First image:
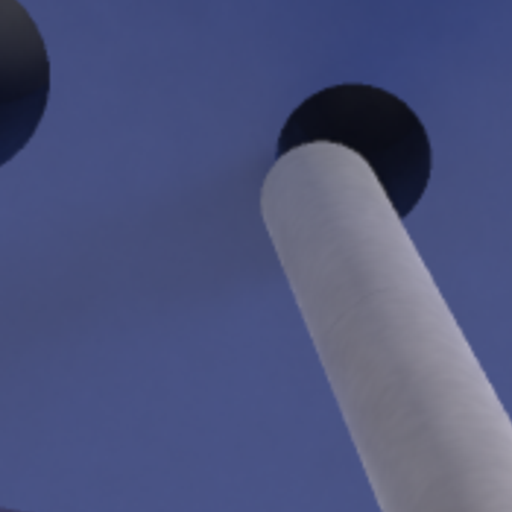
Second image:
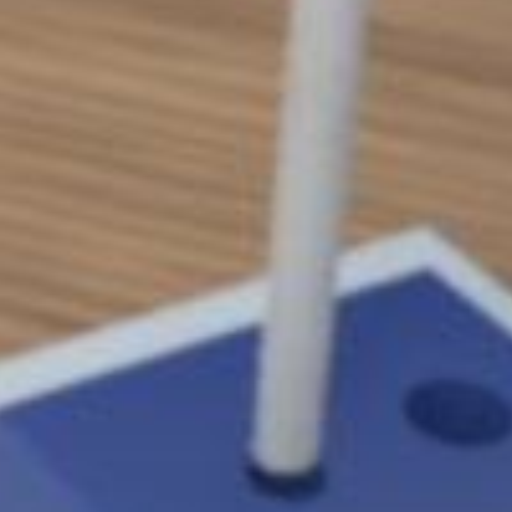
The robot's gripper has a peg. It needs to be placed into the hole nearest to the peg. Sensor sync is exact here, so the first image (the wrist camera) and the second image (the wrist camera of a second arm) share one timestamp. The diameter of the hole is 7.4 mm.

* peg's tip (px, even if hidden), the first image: x=319, y=197
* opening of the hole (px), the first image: x=353, y=159
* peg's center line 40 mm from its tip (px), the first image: x=440, y=451
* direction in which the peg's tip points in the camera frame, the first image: [-0.16, -0.23, 0.96]
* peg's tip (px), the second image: x=285, y=454
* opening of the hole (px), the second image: x=287, y=474
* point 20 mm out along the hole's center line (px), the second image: x=325, y=287
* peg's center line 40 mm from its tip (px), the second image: x=322, y=74
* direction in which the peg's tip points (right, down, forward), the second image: [0.07, 0.65, 0.75]
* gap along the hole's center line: 0.5 mm
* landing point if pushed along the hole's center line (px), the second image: x=284, y=458
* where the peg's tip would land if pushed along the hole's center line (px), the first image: x=319, y=195
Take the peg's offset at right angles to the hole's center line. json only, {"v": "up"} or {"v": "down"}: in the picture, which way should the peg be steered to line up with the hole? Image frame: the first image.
{"v": "up"}
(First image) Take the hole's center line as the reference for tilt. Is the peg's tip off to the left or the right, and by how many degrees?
The left, 7°
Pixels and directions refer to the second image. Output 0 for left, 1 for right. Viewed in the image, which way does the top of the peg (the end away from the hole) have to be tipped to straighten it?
1
